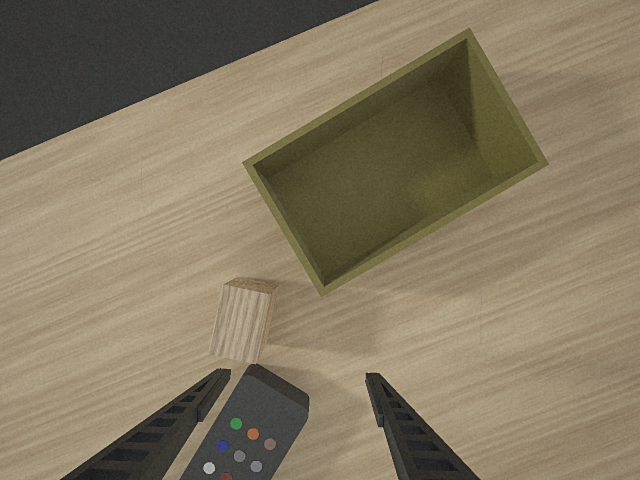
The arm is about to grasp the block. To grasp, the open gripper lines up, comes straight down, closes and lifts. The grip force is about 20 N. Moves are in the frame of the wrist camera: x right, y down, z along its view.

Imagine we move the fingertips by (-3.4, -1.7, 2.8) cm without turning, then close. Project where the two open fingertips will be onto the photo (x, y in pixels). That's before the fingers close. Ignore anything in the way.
(183, 322) and (296, 325)

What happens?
The fingers miss it, and close on air.

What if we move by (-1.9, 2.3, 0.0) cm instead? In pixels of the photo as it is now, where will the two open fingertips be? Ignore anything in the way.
(190, 422) and (324, 426)

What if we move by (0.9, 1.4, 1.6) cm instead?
(256, 387) and (378, 391)

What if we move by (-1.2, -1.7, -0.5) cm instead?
(202, 340) and (341, 344)

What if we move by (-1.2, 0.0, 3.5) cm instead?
(225, 349) and (335, 352)

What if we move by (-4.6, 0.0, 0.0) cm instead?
(132, 373) and (266, 377)

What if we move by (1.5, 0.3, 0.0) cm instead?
(262, 380) and (396, 384)

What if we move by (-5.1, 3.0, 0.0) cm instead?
(122, 436) and (256, 440)
